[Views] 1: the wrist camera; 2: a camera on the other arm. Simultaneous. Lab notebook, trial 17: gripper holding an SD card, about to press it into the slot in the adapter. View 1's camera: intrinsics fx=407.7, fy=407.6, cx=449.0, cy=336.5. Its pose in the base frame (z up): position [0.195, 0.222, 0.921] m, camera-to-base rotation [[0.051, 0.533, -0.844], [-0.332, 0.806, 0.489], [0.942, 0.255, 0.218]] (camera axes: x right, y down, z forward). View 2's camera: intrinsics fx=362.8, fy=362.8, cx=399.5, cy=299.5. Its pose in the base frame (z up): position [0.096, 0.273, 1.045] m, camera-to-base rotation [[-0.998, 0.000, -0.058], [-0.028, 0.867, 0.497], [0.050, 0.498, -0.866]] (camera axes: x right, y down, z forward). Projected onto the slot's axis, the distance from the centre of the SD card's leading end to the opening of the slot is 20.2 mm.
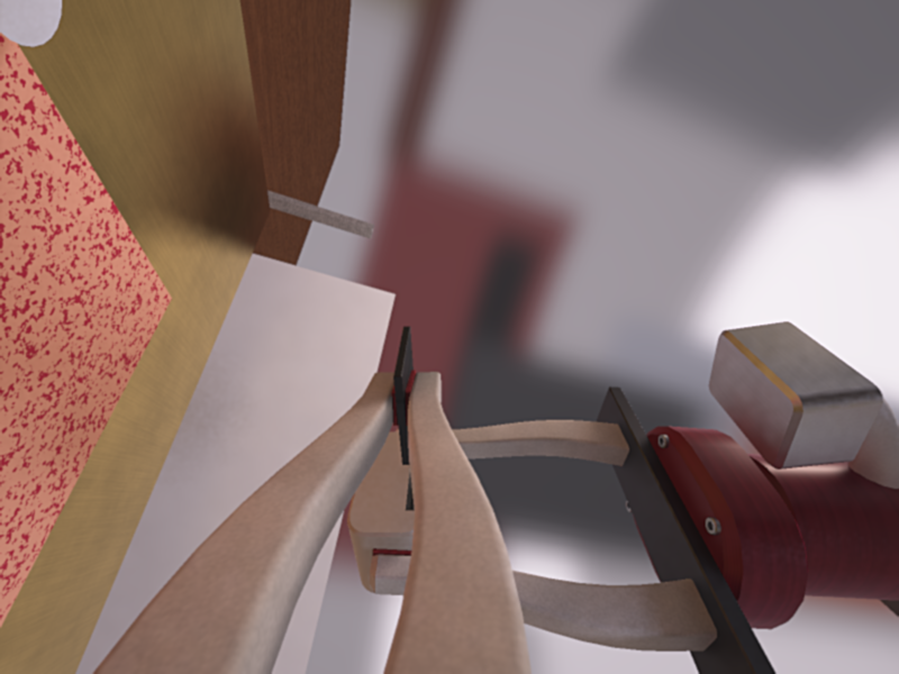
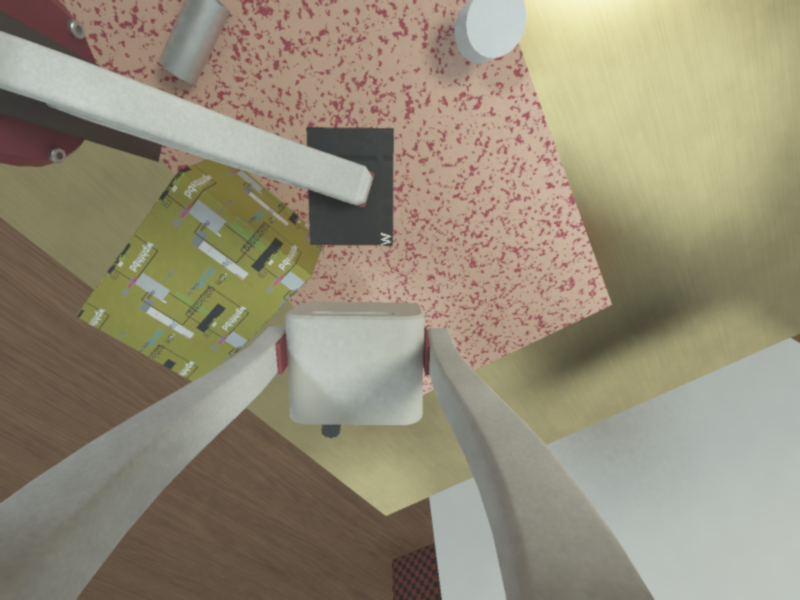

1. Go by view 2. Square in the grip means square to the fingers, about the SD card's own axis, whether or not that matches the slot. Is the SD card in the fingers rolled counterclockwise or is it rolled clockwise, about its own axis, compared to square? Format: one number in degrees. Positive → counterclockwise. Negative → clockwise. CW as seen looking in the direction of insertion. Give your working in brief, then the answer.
Across its leading end, its midline runs from [310, 244] to [393, 245]
Square in the fingers, that would run from [310, 244] to [393, 245]
So it's rolled about 0°
So: 0
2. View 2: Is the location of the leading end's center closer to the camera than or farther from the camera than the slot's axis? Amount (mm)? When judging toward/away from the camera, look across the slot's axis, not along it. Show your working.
View 2: leading end at [351, 245], slot at [352, 312]
View 1: leading end at [409, 434], slot at [413, 477]
Let g be the gap along the axis, d the offset away from view 2's camera, and s the offset to the right in view 2
s ≈ 0.0 mm
In view 2 it looks 19.7 mm out along the axis: 0.98 g + 0.21 d = 19.7
In view 1 it looks 0.0 mm across the axis (right is positive): -1.0 d + 0.02 s = 0.0
Solving: g = 20.1 mm, d = 0.0 mm
So: 0.0 mm
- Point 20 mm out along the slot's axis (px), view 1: [409, 434]
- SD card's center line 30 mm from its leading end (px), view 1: [403, 354]
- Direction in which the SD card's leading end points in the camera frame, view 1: [0.01, 0.85, 0.53]
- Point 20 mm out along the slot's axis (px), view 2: [352, 245]
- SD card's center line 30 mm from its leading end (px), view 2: [350, 136]
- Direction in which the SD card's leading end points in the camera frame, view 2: [-0.01, 0.98, 0.17]
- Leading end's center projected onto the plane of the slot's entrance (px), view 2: [352, 312]
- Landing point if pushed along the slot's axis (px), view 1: [413, 477]
